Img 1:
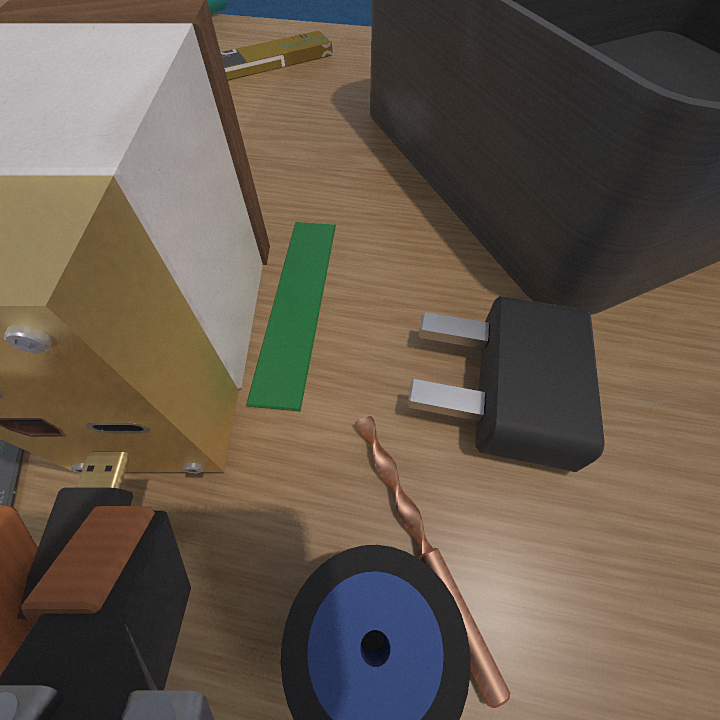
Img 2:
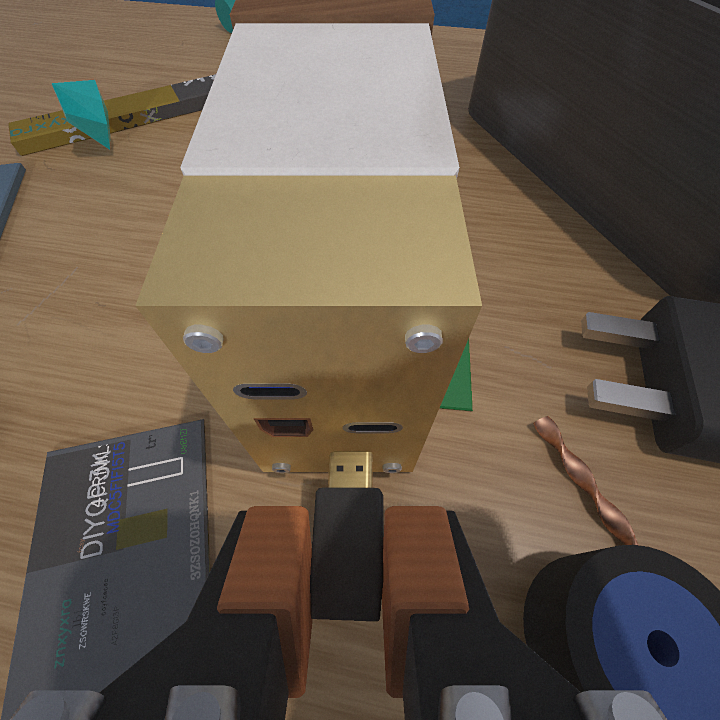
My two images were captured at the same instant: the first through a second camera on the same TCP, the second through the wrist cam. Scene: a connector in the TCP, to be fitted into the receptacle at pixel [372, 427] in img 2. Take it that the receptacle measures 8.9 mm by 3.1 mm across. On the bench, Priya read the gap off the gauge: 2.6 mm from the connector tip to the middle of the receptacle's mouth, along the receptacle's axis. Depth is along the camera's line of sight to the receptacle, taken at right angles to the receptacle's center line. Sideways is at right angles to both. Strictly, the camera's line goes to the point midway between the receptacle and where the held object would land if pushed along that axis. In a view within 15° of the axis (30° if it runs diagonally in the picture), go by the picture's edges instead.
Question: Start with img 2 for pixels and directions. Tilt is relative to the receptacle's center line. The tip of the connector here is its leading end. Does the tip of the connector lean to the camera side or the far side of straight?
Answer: It leans to the camera side, by 3.1°.

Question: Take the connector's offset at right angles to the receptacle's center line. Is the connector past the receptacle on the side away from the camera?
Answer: Yes

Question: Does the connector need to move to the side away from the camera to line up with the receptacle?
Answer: No

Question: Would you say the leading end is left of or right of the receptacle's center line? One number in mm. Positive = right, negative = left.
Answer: -4

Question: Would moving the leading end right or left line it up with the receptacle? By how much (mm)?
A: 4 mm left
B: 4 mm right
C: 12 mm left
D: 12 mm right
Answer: B

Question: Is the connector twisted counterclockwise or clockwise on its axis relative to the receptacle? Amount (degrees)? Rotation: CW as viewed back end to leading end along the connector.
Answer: 7.1° counterclockwise

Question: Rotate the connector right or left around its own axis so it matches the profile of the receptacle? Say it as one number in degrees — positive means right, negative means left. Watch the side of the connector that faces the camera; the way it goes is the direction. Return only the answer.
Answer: 7.1

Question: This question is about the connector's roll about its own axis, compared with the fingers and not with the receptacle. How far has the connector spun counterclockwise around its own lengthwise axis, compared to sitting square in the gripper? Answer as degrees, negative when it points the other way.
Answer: 7.2

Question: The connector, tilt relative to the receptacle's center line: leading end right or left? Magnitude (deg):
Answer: 1.3° right
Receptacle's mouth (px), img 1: [118, 427]
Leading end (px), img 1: [109, 452]
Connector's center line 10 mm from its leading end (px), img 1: [92, 507]
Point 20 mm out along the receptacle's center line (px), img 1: [78, 548]
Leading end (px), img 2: [351, 452]
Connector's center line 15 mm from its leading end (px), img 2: [348, 537]
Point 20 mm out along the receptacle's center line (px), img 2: [374, 548]
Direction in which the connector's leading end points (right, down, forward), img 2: [0.02, -0.88, 0.47]
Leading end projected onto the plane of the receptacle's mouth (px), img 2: [351, 439]
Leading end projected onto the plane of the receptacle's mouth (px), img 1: [114, 439]

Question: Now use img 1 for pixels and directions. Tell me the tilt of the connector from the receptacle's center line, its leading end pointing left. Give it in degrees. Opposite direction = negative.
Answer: 0.6

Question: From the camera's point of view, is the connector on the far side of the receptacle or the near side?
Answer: The far side

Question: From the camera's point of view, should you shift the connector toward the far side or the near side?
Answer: The near side
